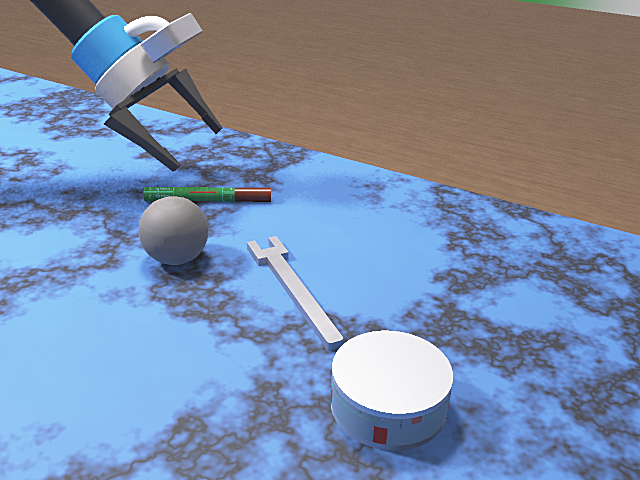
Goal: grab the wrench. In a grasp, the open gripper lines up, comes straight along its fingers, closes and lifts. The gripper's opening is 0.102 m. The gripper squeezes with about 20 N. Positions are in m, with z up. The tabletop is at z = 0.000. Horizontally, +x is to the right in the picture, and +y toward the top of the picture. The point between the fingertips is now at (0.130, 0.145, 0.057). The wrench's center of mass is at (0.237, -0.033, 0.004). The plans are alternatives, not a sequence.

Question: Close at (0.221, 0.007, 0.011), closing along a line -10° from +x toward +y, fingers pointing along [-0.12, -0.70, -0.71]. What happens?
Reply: It slips out of the fingers as they lift.

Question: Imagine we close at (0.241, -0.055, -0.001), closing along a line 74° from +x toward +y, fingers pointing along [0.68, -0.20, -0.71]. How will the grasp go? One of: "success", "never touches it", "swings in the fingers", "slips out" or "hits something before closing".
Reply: hits something before closing

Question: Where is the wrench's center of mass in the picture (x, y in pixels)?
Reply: (291, 283)

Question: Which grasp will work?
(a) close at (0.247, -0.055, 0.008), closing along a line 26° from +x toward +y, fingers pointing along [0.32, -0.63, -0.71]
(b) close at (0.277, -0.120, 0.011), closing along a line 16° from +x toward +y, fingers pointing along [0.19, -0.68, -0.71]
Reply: (a)

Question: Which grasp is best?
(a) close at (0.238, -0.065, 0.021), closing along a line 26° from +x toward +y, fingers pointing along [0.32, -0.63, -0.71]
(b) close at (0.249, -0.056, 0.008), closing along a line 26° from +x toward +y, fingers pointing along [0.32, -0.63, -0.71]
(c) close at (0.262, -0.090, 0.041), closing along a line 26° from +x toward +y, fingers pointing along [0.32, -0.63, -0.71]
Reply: (b)

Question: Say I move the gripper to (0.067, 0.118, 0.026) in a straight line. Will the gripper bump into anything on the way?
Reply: No
